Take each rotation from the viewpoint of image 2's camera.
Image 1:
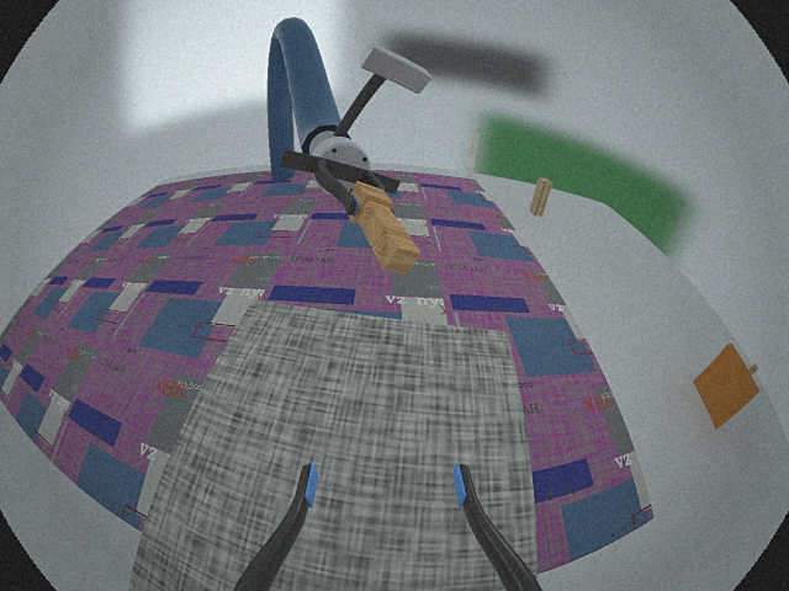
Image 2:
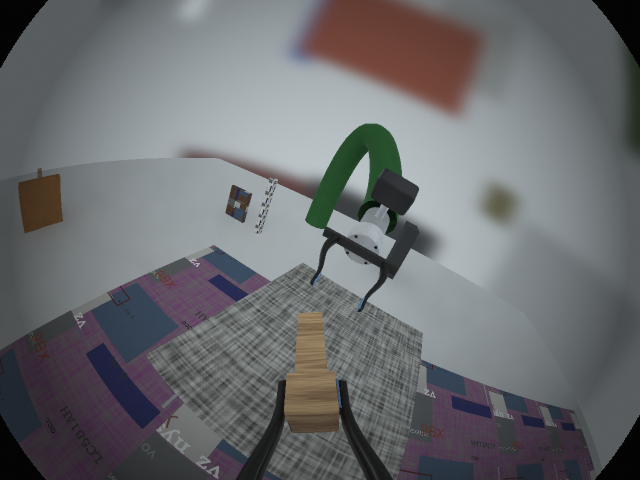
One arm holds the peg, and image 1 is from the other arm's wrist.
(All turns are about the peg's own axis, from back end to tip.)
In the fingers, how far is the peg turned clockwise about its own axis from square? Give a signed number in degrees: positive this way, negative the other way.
-3.8
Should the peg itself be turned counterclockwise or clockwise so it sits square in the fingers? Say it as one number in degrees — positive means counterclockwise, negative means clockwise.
-3.8
